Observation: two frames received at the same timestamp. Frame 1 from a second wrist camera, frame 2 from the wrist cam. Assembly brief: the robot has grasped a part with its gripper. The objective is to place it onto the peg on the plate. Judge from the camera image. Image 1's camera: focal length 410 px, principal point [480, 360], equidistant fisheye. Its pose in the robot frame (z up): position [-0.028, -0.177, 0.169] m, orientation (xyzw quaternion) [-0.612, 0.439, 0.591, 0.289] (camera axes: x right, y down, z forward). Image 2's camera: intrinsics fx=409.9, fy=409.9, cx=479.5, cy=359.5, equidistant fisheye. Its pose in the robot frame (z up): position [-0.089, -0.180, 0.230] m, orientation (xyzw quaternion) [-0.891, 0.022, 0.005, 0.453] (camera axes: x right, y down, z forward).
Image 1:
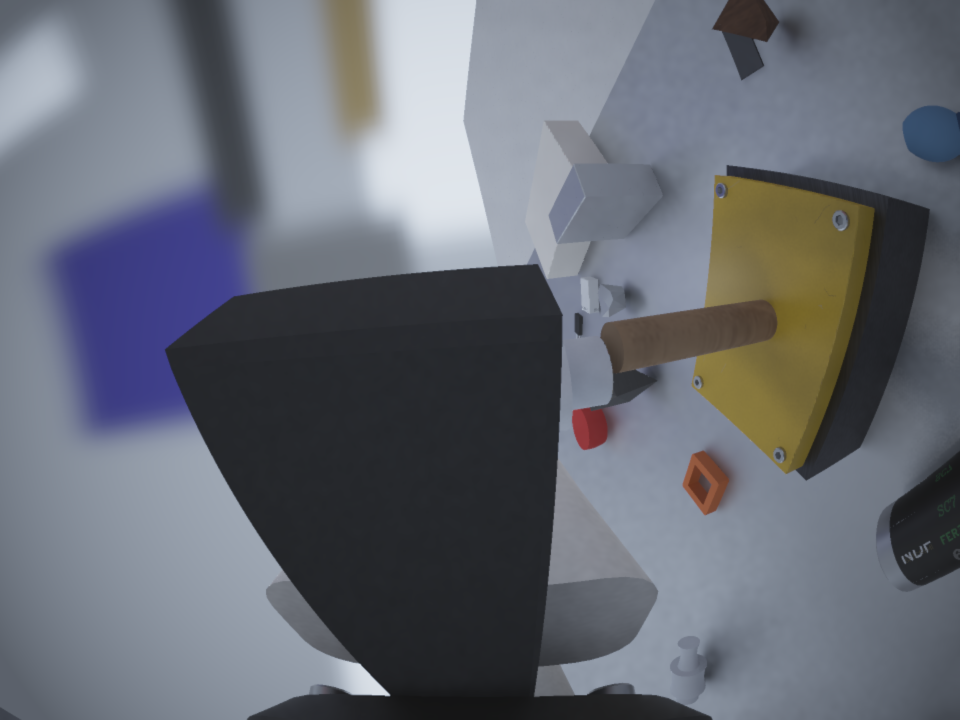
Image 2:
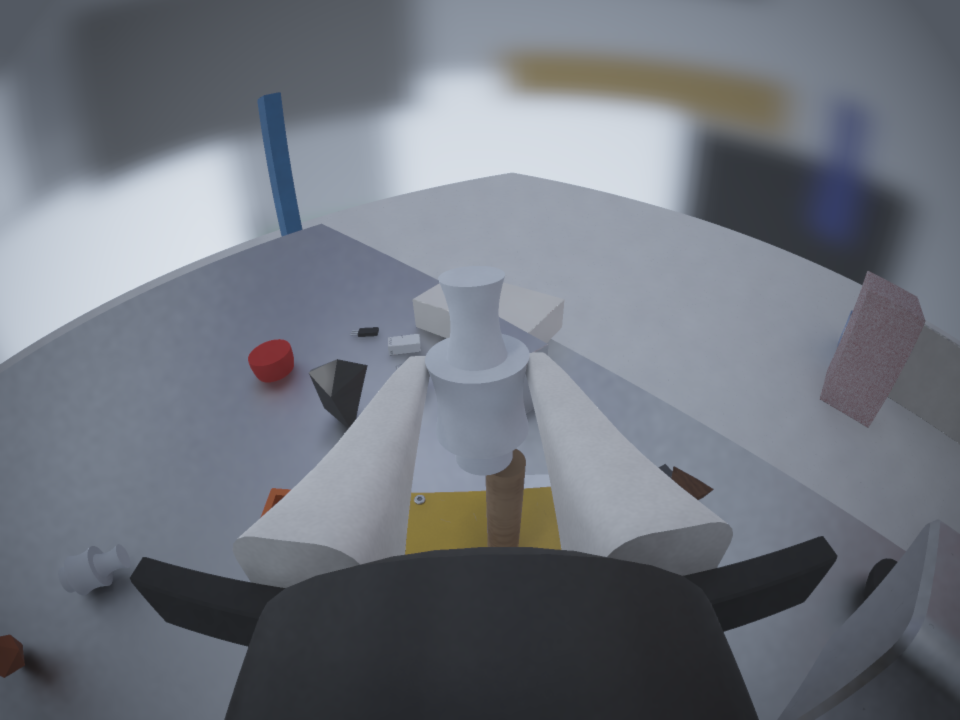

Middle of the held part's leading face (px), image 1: [601, 370]
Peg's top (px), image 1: [611, 347]
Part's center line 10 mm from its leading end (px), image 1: [568, 375]
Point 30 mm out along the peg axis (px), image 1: [508, 366]
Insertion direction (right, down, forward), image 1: [0.98, -0.17, 0.13]
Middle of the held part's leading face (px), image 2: [484, 455]
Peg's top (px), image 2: [505, 461]
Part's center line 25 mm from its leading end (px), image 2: [480, 397]
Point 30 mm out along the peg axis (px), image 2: [506, 398]
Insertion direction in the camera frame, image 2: [0.03, 0.81, 0.59]
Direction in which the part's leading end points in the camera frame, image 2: [0.06, 0.87, 0.50]
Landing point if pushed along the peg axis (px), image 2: [484, 459]
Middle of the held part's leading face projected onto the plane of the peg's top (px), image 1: [607, 368]

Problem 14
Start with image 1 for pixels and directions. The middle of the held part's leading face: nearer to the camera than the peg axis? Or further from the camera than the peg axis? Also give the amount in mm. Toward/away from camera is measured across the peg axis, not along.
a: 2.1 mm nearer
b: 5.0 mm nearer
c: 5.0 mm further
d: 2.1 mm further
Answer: c

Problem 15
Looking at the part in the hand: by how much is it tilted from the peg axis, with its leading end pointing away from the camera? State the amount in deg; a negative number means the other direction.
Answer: -6

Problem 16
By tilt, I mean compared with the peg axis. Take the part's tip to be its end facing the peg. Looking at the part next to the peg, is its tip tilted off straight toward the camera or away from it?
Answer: Its tip is tilted off toward the camera.
